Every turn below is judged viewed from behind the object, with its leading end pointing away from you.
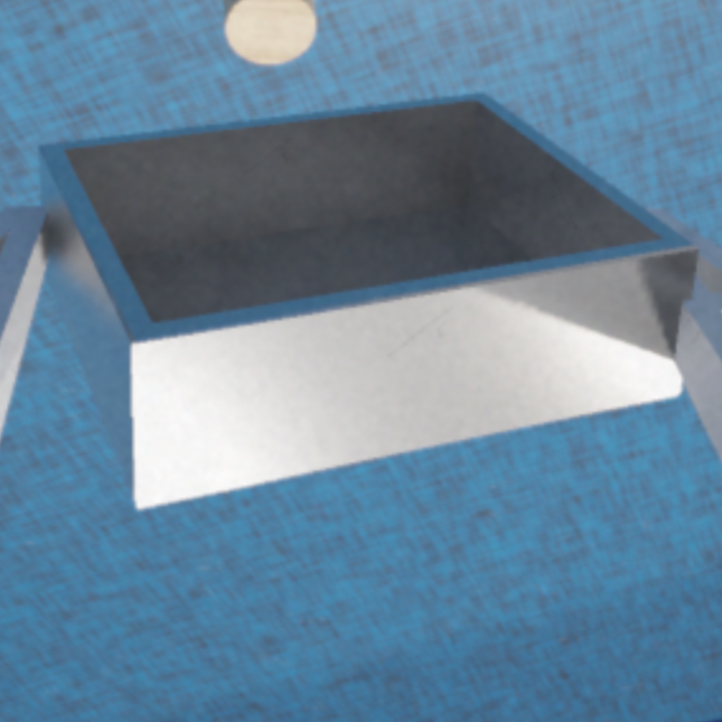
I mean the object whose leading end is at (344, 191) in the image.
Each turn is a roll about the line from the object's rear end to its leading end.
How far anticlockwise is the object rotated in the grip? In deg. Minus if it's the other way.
-18.4

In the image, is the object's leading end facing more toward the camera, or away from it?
toward
